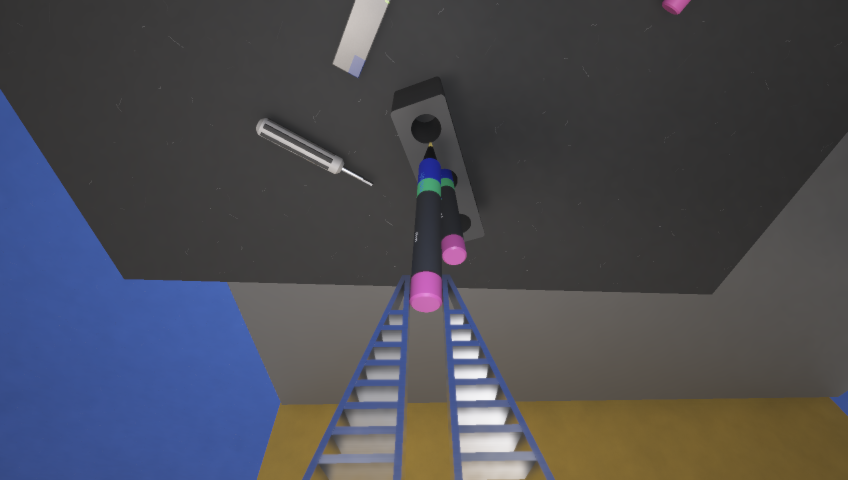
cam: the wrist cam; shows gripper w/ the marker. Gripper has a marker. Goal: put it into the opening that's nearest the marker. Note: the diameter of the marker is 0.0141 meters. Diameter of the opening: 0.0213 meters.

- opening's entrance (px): (426, 129)
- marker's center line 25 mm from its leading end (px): (430, 163)
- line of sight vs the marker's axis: 30 deg
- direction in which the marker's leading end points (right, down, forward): [0.02, -0.71, 0.71]
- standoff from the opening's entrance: 9 mm
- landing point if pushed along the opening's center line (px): (430, 138)
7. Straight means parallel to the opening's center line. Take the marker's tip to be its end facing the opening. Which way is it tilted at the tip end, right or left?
right
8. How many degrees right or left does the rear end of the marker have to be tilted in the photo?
4° right.
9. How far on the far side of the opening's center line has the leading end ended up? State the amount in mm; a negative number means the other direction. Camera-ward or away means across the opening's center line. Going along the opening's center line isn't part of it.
+7
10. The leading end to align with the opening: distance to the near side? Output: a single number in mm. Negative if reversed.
+7
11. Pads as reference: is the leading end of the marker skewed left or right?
right
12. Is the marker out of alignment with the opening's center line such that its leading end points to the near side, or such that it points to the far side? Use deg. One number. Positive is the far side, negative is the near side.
-7
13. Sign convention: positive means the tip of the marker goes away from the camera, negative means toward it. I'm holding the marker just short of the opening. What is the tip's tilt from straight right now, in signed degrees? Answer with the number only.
-7
